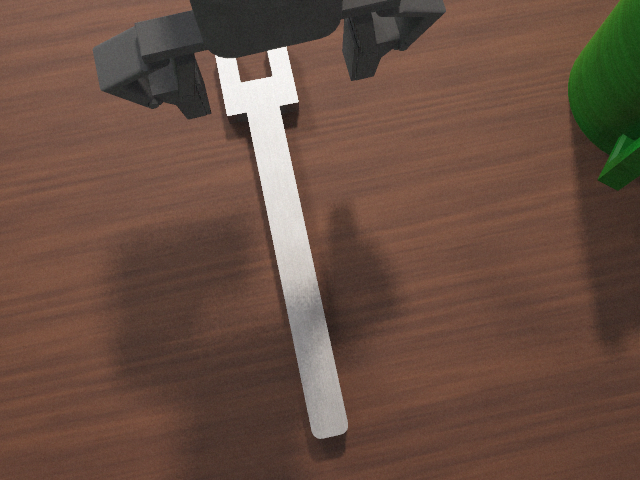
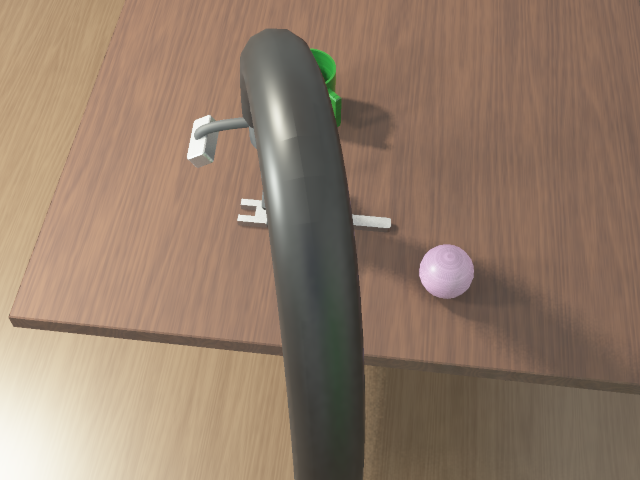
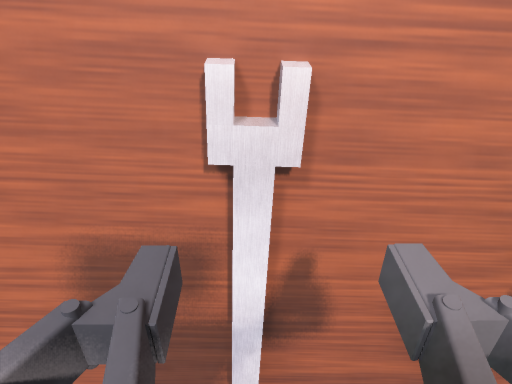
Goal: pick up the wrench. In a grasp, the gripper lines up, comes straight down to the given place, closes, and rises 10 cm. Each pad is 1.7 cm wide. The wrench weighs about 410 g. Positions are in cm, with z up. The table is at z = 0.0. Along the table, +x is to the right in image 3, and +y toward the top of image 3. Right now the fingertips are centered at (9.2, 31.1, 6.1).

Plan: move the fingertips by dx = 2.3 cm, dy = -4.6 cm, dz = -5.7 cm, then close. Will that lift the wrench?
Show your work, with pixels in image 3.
Open fingertips: (250, 253) and (375, 252)
Their height above the table: 0.3 cm
Way in: a finger hits the wrench at (247, 274).
Answer: No

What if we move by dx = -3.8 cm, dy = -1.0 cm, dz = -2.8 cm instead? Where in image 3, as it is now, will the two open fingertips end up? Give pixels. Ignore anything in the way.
(104, 237) and (267, 236)

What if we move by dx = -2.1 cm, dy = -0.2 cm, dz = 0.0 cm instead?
(118, 269) and (319, 268)

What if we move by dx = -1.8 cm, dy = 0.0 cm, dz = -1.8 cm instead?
(141, 231) and (320, 230)
